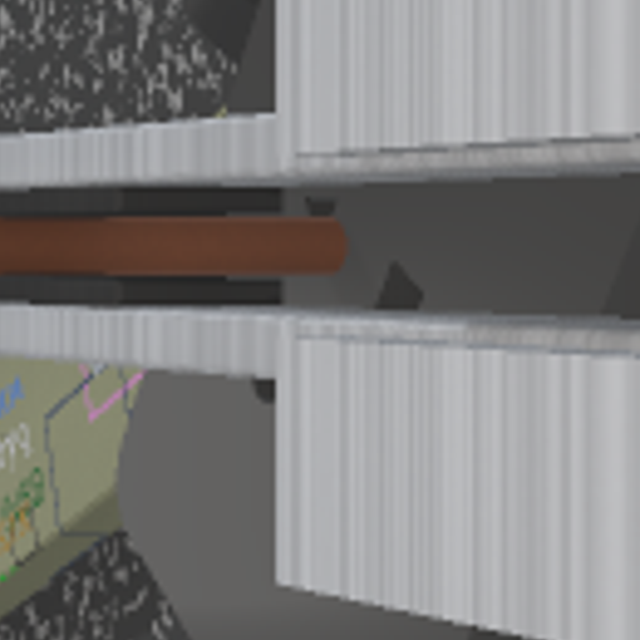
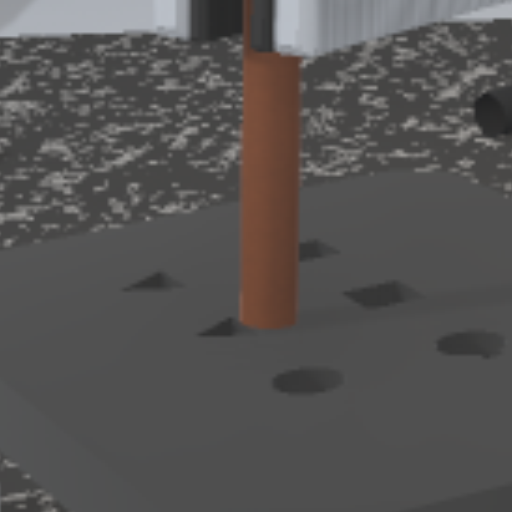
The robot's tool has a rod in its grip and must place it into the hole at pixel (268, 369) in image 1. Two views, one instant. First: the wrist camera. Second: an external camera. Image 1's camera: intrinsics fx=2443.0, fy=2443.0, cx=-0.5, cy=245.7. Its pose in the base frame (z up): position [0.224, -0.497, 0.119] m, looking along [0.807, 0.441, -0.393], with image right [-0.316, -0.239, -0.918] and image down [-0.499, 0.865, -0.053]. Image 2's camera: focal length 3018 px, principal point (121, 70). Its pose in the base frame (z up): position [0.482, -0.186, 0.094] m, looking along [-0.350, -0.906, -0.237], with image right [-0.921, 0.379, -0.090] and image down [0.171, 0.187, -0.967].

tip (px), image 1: (329, 246)
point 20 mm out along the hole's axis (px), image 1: (65, 361)
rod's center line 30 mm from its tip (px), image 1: (21, 246)
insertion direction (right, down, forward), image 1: [0.92, 0.05, 0.39]
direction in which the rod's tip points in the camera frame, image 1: [0.88, 0.00, 0.47]
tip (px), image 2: (268, 320)
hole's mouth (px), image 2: (308, 380)
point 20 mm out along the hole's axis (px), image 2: (289, 142)
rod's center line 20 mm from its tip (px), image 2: (271, 91)
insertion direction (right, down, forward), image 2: [0.09, 0.97, 0.24]
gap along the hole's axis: 0.4 mm
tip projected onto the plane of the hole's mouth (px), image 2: (269, 324)
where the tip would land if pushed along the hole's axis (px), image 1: (333, 246)
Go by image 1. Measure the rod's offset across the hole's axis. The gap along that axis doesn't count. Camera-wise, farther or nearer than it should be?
Nearer
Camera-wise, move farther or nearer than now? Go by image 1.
Farther
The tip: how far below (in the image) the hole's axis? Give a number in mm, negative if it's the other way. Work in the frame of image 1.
-11.1
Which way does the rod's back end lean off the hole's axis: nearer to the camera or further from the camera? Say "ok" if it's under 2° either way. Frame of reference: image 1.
nearer
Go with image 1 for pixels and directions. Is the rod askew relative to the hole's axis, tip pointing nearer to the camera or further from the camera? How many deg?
further, 5°
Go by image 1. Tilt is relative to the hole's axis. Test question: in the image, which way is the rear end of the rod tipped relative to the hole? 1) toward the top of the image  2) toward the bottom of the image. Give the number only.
2
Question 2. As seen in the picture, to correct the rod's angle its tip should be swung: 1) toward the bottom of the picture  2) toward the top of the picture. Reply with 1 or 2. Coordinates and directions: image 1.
1
